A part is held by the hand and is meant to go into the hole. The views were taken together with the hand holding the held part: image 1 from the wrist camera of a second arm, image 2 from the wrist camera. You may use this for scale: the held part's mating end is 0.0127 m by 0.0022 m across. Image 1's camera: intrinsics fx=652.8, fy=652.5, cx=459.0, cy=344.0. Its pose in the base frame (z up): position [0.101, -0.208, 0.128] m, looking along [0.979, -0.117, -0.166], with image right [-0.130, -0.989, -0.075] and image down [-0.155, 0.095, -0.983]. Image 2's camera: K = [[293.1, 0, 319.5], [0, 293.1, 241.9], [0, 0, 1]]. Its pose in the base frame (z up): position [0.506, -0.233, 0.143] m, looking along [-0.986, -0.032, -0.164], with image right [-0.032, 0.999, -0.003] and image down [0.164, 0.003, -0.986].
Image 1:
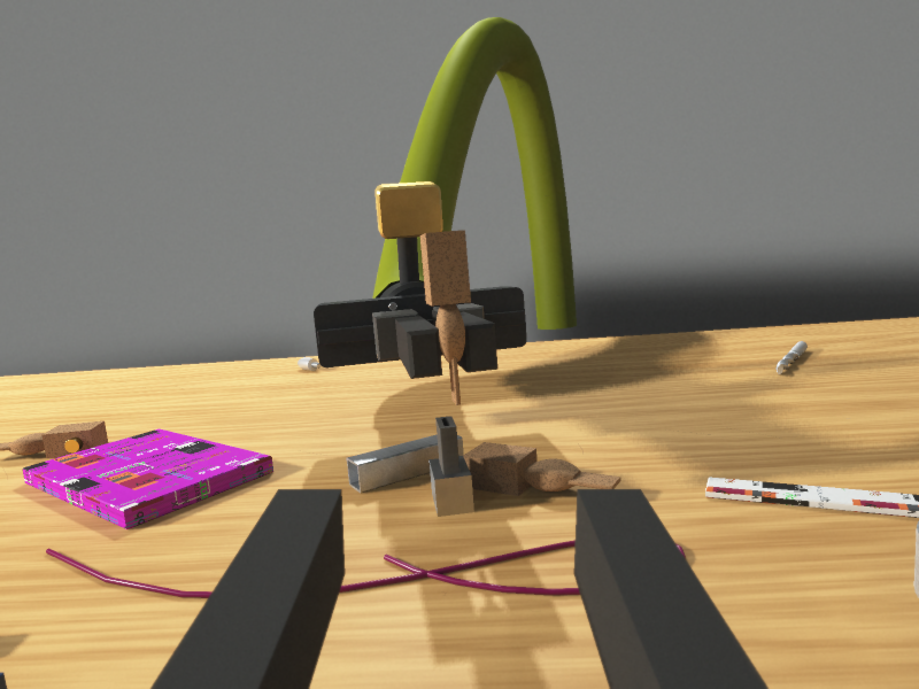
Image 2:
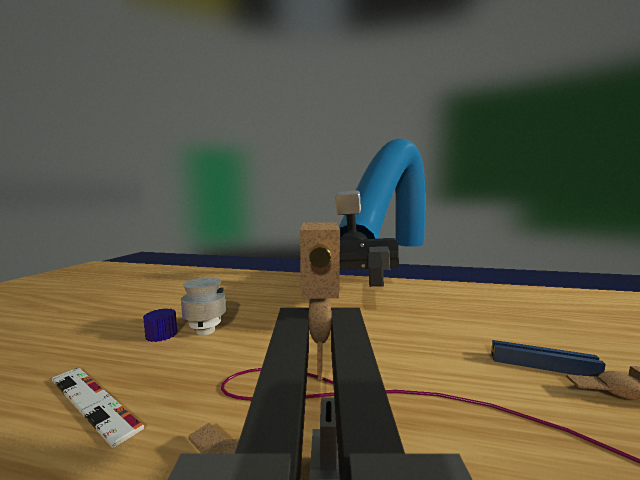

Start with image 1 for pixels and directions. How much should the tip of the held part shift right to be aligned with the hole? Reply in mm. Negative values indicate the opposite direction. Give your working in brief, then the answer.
Bottom at (456, 402), hole at (445, 422)
Gap along the axis ≈ 11.7 mm
Pushed straight in, it lands at (458, 428)
Its miss has a component of 12.3 px right
Scale that way ≈ 2.25 px/mm
Offset = 12.3 / 2.25 = 5.5 mm
=> -5.5
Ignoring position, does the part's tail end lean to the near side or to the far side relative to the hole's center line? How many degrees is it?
2° to the far side
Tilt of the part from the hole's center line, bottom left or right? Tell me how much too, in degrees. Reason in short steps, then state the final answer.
Bottom at (456, 402)
50 mm back along its center line: (446, 286)
If it were straight, that would be at (447, 287)
The difference has a component of 1.0 px left
At about 2.37 px/mm, that's 1.0 / 2.37 = 0.4 mm
Its tail end leans asin(0.4 / 50) = 0° that way
=> 0°
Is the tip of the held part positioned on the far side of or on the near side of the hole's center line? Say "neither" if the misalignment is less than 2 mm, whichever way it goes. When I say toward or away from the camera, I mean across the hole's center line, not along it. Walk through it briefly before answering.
Image 1: bottom at (456, 402), hole at (445, 422)
Image 2: bottom at (320, 372), hole at (328, 411)
Let g be the gap along the axis, d the offset away from image 1's camera, and s the offset to the right in image 1
s ≈ 5.5 mm
In image 1 it looks 8.1 mm out along the axis: 0.96 g + 0.28 d = 8.1
In image 2 it looks 16.6 mm out along the axis: 0.77 g - 0.63 d + 0.06 s = 16.6
Solving: g = 11.8 mm, d = -11.4 mm
=> near side
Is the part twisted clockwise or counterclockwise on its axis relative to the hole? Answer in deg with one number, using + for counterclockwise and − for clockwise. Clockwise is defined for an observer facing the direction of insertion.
2
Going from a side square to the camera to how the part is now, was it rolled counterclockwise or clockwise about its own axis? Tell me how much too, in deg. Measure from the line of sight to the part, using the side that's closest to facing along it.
8° counterclockwise
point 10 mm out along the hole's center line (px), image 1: (444, 400)
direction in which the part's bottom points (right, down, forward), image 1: [0.08, 0.99, 0.12]
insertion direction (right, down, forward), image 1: [0.08, 0.98, 0.17]
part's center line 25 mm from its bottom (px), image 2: (320, 325)
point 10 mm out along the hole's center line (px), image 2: (328, 391)
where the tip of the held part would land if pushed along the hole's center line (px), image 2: (320, 393)
